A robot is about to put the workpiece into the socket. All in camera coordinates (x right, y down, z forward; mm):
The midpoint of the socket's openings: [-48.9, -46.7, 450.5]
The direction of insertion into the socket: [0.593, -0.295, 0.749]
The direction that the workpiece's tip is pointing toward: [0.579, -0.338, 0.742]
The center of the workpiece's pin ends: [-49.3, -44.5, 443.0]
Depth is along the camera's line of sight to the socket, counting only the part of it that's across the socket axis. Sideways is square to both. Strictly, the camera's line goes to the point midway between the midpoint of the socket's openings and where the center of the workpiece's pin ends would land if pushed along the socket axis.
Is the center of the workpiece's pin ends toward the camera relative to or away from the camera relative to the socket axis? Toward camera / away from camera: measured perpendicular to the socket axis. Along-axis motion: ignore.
Toward
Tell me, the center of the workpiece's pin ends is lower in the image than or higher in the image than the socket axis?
Lower
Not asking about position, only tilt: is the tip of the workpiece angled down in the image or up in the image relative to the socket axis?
Up
